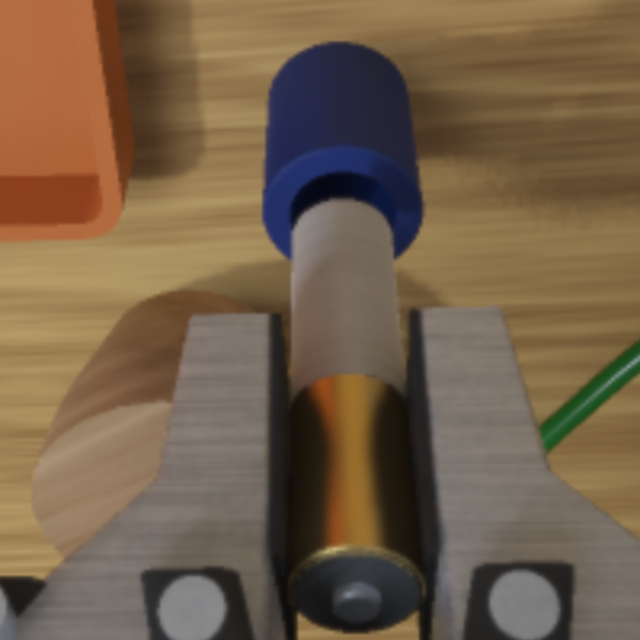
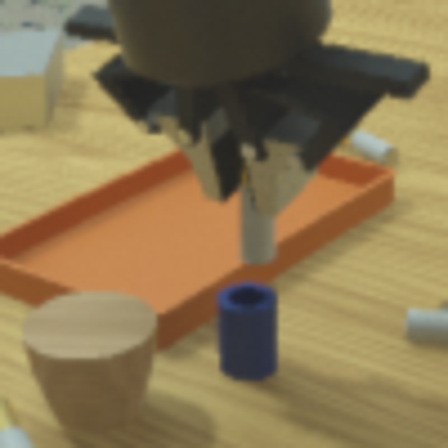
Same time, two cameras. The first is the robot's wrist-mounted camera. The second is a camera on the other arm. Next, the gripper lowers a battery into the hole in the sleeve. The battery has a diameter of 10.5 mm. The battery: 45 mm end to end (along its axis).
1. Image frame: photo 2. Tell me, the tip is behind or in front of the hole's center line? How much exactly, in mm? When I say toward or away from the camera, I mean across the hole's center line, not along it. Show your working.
Photo 2: tip at (257, 257), hole at (247, 296)
Photo 1: tip at (342, 237), hole at (342, 215)
Let g be the gap along the axis, d the offset away from photo 2's camera, and s the offset to the right in photo 2
s ≈ 2.9 mm
In photo 2 it looks 11.7 mm out along the axis: 0.88 g + 0.47 d = 11.7
In photo 1 it looks 2.3 mm out along the axis: 0.6 g - 0.65 d - 0.47 s = 2.3
Solving: g = 10.9 mm, d = 4.4 mm
=> 4.4 mm behind
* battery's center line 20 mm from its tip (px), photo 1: (347, 370)
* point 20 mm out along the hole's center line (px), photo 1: (347, 332)
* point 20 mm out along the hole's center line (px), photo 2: (247, 237)
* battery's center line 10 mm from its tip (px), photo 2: (257, 227)
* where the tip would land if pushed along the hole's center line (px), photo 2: (257, 289)
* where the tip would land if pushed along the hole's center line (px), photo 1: (339, 177)
